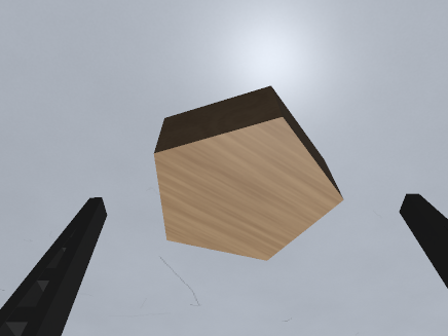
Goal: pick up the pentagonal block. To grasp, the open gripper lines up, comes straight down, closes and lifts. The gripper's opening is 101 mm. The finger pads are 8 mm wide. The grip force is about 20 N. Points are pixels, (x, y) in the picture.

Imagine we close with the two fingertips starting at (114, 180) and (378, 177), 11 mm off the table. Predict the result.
It's held firmly, and lifts cleanly.
